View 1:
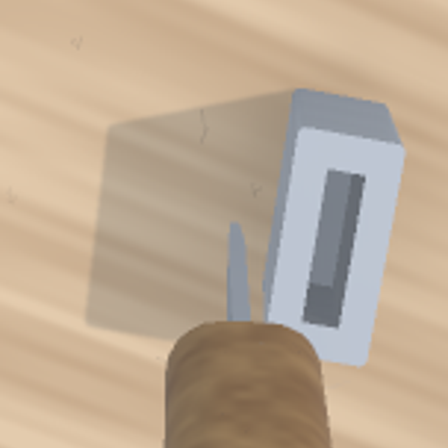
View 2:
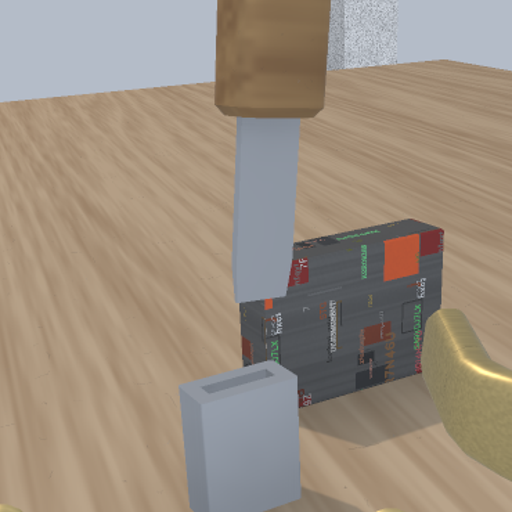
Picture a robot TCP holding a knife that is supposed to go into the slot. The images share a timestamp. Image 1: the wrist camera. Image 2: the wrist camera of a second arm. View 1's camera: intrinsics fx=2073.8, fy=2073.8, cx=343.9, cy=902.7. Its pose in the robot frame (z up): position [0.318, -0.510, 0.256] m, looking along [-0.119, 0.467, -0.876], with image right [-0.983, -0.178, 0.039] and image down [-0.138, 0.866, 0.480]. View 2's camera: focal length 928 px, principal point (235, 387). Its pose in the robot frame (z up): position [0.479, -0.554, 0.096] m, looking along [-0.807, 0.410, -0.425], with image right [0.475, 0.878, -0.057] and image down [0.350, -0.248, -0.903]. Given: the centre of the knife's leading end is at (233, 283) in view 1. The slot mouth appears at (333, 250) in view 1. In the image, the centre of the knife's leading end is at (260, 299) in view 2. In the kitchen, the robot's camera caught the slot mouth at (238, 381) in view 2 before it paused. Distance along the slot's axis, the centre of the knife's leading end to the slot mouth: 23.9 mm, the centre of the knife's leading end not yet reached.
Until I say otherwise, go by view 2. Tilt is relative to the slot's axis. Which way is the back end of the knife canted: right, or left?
It's canted right.
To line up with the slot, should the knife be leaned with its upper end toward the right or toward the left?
Its upper end should be leaned toward the left.
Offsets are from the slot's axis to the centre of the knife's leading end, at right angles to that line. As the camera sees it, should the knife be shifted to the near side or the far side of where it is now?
the far side
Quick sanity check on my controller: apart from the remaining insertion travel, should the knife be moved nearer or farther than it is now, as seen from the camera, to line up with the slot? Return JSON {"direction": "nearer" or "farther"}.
{"direction": "farther"}
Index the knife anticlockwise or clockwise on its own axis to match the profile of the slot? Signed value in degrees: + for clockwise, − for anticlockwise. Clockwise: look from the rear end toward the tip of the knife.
8
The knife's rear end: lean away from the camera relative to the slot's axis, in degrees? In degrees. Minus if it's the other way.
6
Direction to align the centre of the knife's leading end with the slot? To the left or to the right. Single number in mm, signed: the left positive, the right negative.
6
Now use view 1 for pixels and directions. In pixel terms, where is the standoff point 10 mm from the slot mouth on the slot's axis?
(336, 267)
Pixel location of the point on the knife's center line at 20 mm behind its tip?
(237, 354)
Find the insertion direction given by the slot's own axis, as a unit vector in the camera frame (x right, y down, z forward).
[-0.04, -0.48, 0.88]
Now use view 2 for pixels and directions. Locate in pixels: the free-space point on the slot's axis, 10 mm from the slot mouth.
(235, 342)
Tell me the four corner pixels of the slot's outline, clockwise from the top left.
(200, 387), (265, 368), (275, 375), (208, 393)
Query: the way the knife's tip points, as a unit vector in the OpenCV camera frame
[-0.04, 0.94, 0.33]
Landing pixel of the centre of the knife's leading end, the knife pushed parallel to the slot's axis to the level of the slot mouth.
(265, 397)
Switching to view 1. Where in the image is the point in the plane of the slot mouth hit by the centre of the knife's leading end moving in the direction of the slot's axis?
(235, 239)
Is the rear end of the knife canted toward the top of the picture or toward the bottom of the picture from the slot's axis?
down
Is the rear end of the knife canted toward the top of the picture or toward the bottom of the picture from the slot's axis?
down
